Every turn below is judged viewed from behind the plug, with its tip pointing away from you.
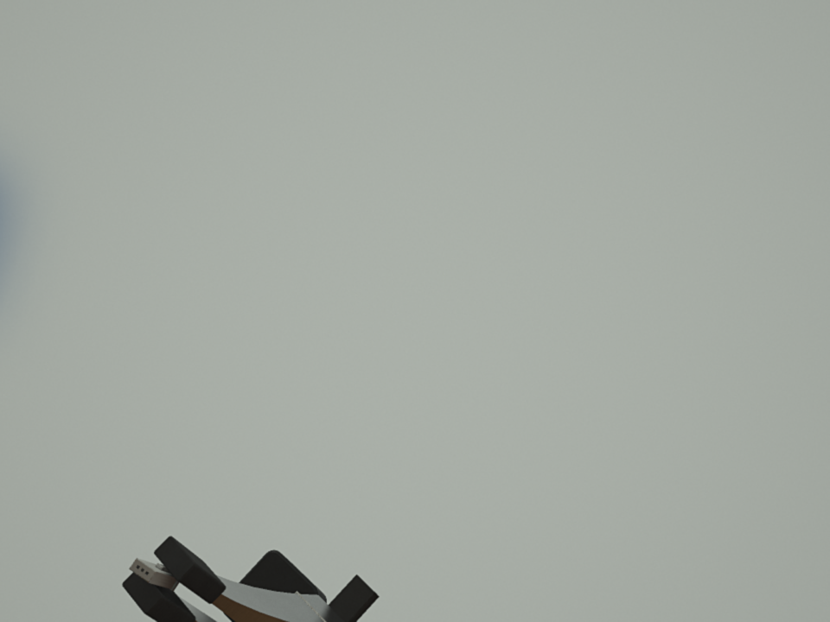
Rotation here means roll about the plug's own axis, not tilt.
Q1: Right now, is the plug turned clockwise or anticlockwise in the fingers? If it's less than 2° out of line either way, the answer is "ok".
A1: clockwise
